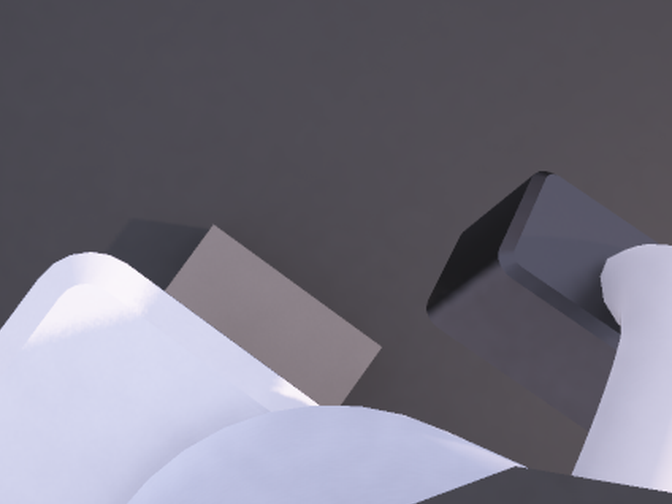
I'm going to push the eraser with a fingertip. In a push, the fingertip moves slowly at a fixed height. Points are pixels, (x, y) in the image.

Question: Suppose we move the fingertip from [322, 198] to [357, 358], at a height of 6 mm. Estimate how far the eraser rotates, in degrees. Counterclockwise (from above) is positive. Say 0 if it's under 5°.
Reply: -24
